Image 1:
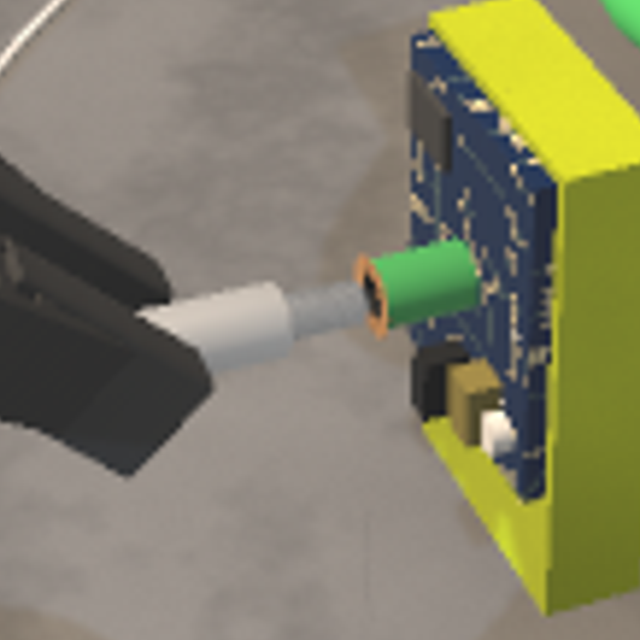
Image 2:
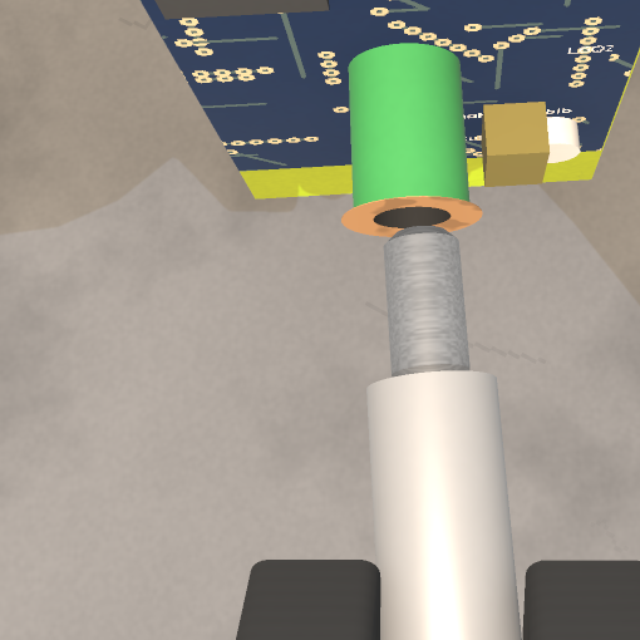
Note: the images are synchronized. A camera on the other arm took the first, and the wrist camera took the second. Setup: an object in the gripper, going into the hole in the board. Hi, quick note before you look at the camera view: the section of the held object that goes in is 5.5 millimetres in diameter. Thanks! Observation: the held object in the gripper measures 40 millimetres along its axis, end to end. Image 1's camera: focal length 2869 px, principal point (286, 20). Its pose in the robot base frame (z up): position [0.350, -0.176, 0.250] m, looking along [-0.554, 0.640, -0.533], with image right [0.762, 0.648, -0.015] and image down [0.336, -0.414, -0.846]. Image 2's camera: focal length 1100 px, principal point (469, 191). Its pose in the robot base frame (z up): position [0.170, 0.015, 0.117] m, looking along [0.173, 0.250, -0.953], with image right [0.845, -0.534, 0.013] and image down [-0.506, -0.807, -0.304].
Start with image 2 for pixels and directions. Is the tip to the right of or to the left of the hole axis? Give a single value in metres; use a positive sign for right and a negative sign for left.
0.001

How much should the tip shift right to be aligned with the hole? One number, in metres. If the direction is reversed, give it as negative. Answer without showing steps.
-0.001

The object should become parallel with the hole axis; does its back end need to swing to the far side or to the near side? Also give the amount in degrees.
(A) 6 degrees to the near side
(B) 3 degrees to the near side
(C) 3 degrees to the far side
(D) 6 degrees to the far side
C

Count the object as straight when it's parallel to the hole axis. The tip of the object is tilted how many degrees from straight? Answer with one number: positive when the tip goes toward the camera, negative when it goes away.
-3°
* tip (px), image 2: (420, 234)

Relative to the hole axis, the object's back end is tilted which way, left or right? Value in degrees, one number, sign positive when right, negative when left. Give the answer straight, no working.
1

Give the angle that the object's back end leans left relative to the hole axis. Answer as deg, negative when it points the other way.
-1
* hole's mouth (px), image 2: (412, 217)
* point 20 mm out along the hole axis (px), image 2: (426, 499)
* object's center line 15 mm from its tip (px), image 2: (436, 442)
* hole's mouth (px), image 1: (372, 296)
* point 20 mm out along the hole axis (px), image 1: (214, 335)
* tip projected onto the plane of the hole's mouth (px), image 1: (373, 297)
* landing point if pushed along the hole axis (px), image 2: (419, 216)
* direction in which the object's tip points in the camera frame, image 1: [0.93, -0.17, 0.34]
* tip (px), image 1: (363, 300)
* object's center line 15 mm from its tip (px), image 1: (246, 326)

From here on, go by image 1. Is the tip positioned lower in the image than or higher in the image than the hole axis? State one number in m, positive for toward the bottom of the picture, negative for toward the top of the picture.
0.000
